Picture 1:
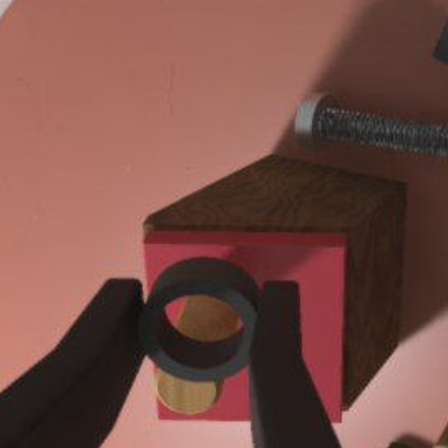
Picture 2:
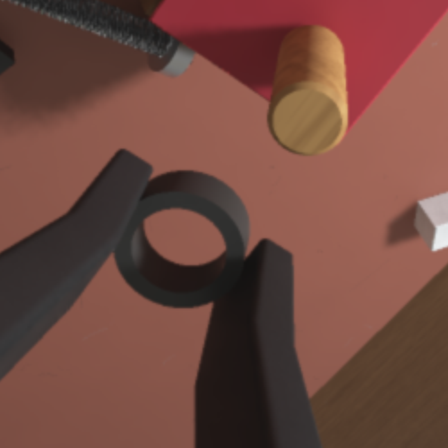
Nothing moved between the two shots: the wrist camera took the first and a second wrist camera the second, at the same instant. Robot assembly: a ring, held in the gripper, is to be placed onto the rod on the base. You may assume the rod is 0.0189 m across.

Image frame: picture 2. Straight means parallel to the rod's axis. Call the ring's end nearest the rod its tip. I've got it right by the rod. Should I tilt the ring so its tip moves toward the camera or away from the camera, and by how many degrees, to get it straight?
Tip toward the camera, 2°
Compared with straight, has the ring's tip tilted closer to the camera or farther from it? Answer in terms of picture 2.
Farther from the camera.
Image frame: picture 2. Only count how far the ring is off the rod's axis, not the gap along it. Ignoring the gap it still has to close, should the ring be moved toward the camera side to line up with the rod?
Yes
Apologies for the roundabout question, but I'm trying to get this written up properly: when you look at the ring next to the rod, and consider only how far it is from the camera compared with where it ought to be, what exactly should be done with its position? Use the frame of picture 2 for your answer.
Move it closer to the camera
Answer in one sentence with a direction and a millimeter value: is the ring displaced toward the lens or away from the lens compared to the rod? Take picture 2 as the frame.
It is displaced 26.6 mm away from the lens.
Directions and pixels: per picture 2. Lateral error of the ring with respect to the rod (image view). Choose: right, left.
Left
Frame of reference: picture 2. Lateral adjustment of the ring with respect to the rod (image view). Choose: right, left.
Right
